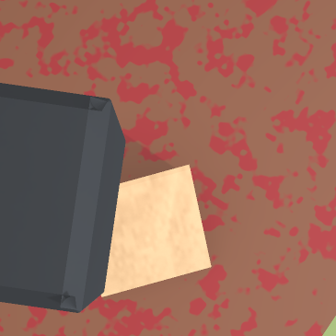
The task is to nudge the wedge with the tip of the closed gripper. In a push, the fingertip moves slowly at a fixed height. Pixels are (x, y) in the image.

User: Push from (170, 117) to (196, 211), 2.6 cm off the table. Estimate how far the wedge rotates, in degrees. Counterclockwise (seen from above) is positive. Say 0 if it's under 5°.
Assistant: -35

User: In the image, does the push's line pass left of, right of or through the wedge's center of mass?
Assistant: Right of it

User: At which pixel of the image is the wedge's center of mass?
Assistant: (139, 222)

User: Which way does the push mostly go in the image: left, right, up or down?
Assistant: down
